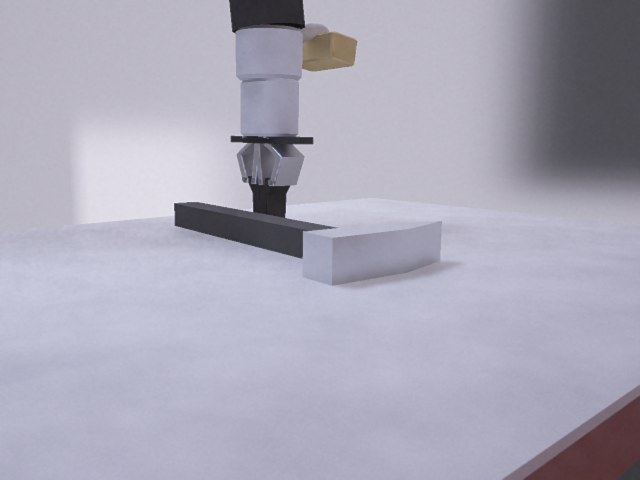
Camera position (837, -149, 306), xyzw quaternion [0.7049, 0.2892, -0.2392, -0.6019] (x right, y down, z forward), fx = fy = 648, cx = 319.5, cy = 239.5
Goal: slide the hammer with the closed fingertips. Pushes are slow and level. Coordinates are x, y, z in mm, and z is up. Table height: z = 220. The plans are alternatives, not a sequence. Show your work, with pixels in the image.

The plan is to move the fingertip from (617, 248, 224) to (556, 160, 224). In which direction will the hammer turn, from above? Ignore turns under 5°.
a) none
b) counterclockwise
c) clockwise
Center of mass: (353, 247)
Path: (491, 256) to (339, 261)
Looking along the push, its line passes 2 mm right of the center of mass.
The fingertip meets that side 47° from head-on, so it slides along it, and the force ends up right of the center of mass.
That turns it counterclockwise.
Answer: b

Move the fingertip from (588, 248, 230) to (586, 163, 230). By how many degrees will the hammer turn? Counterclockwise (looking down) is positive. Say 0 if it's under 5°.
Center of mass: (353, 247)
Path: (455, 243) to (377, 257)
Looking along the push, its line passes 24 mm left of the center of mass.
Pushing on the left turns it clockwise.
Answer: -27

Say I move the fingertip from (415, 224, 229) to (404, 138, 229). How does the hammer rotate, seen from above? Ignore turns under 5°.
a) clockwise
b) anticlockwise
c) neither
Center of mass: (353, 247)
Path: (269, 223) to (178, 231)
Looking along the push, its line passes 153 mm right of the center of mass.
Pushing on the right turns it counterclockwise.
Answer: b

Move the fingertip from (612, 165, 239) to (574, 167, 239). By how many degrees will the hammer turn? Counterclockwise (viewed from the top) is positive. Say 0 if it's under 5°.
Center of mass: (353, 247)
Path: (413, 249) to (368, 241)
Looking along the push, its line passes 1 mm right of the center of mass.
That leaves almost no lever to turn it.
Answer: 0

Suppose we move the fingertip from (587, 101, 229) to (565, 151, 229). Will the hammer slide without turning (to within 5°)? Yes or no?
Center of mass: (353, 247)
Path: (307, 273) to (340, 256)
Looking along the push, its line passes 4 mm left of the center of mass.
That leaves almost no lever to turn it.
Answer: Yes

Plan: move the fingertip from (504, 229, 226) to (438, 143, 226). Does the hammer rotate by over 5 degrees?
Center of mass: (353, 247)
Path: (349, 237) to (209, 239)
Looking along the push, its line passes 84 mm right of the center of mass.
Pushing on the right turns it counterclockwise.
Answer: Yes.

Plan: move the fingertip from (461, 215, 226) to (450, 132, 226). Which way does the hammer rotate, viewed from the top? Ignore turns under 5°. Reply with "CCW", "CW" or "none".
Center of mass: (353, 247)
Path: (298, 232) to (206, 242)
Looking along the push, its line passes 107 mm right of the center of mass.
Pushing on the right turns it counterclockwise.
Answer: CCW

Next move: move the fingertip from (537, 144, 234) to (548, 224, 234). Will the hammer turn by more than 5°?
Center of mass: (353, 247)
Path: (301, 245) to (390, 234)
Looking along the push, its line passes 22 mm left of the center of mass.
Pushing on the left turns it clockwise.
Answer: Yes.
